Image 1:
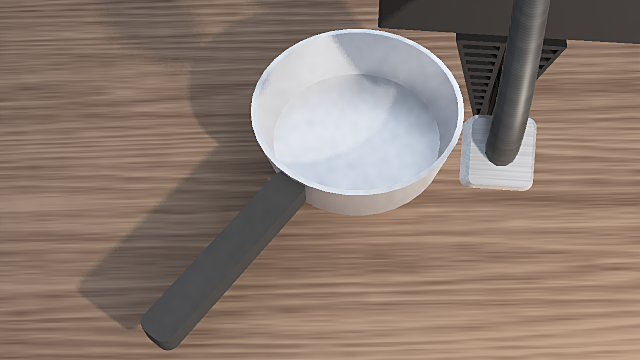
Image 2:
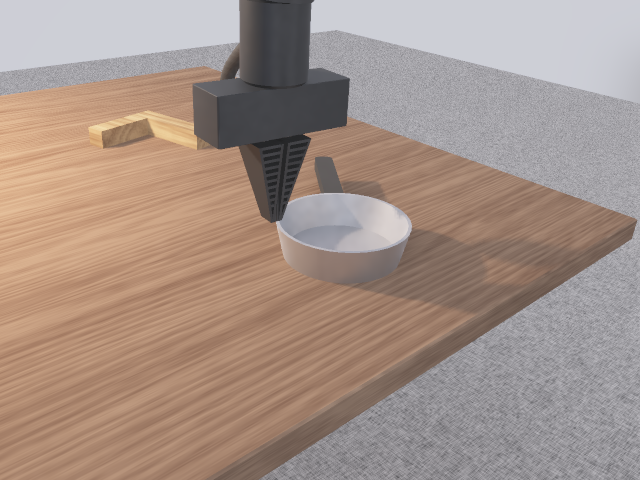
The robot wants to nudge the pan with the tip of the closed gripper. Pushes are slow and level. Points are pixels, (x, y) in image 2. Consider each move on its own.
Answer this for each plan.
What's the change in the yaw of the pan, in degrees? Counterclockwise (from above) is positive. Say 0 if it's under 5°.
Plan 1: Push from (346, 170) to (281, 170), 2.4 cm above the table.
24
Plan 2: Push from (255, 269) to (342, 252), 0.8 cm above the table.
18
